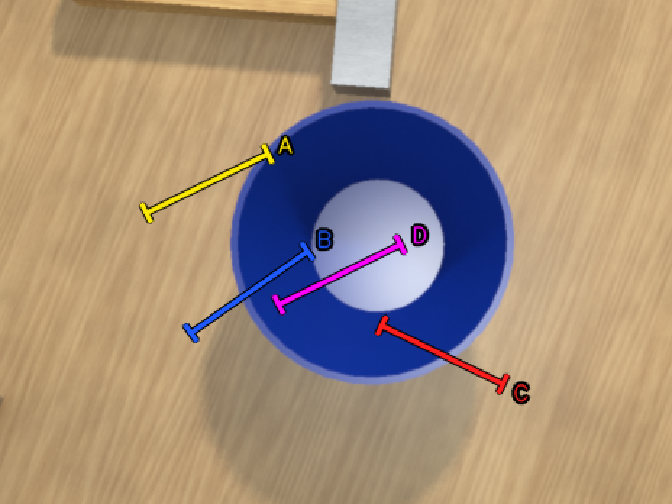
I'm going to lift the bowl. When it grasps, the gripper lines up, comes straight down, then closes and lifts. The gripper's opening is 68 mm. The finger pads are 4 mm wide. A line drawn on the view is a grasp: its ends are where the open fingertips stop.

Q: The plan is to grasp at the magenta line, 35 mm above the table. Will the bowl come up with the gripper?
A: No
